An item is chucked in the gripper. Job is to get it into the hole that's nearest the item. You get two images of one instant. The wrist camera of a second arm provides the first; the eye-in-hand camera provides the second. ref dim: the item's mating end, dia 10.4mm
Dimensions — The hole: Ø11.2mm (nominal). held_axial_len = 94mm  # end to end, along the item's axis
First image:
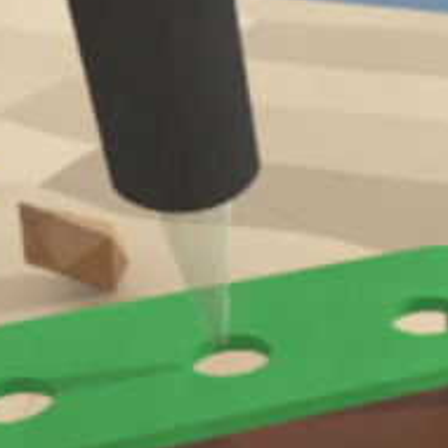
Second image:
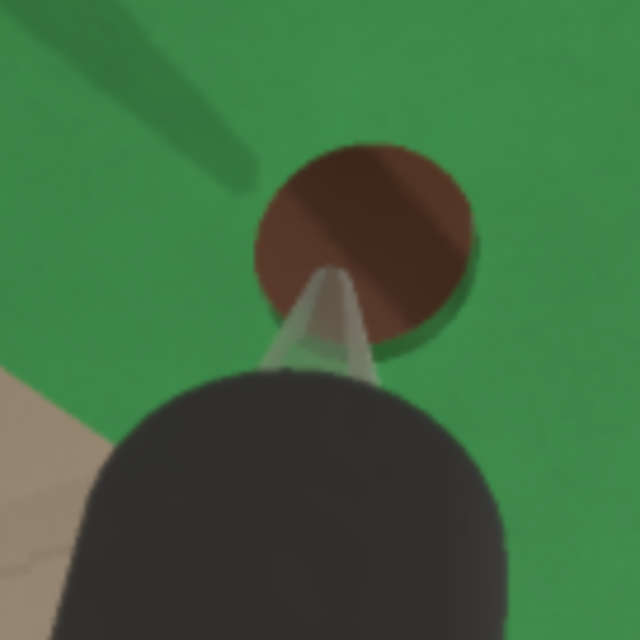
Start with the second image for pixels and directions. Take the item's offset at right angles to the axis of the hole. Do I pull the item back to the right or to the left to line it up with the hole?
right
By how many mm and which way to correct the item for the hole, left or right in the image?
2.0 mm right
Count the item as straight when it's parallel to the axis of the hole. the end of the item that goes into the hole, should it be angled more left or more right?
left
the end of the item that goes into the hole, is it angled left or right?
right
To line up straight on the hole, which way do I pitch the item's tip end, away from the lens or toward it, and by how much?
Away from the lens, 3°
